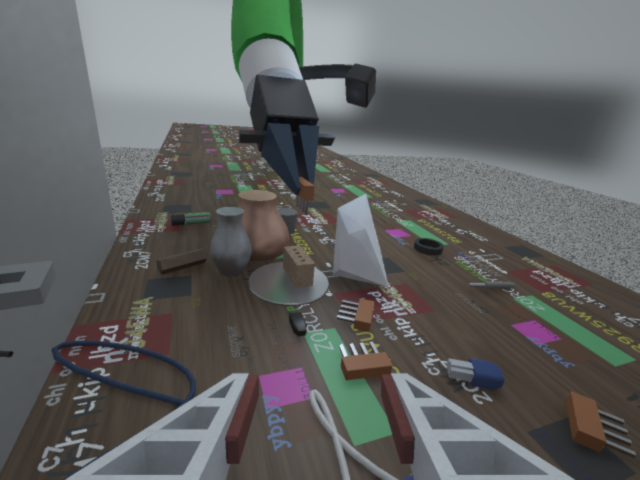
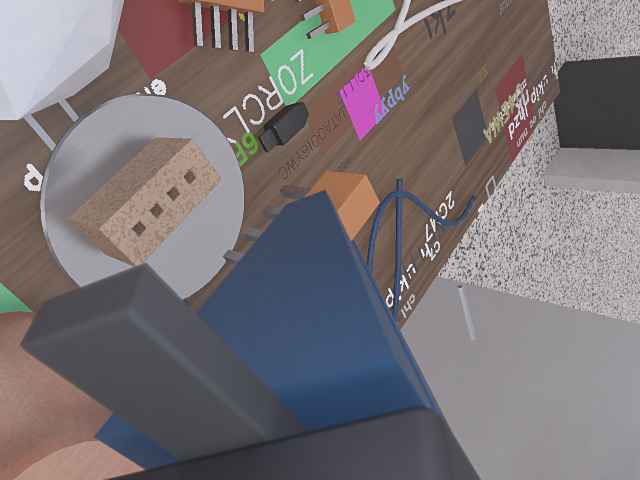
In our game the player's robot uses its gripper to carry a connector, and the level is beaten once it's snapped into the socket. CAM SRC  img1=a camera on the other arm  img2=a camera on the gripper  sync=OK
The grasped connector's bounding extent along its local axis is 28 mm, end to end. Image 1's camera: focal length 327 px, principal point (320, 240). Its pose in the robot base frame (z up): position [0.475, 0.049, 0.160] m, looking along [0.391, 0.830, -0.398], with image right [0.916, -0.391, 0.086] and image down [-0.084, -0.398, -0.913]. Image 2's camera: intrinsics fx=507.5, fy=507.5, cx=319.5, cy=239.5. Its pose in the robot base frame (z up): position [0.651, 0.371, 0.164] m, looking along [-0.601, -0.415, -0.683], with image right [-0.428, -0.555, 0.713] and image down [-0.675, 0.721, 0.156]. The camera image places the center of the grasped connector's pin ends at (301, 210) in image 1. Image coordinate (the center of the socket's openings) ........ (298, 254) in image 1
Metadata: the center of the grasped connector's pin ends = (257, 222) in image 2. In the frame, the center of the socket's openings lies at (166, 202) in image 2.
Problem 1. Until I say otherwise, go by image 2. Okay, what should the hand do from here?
It's lined up and straight, so guide it straight in.
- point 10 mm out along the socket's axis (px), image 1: (299, 245)
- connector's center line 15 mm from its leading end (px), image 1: (302, 195)
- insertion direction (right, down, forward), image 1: [-0.09, 0.91, 0.40]
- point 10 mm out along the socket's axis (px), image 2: (182, 205)
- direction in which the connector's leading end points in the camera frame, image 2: [-0.71, -0.16, 0.69]
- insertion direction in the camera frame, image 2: [-0.71, -0.16, 0.68]
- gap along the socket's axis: 46.3 mm
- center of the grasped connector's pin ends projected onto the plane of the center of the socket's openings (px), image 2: (167, 203)
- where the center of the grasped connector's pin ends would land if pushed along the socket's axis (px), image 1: (298, 254)
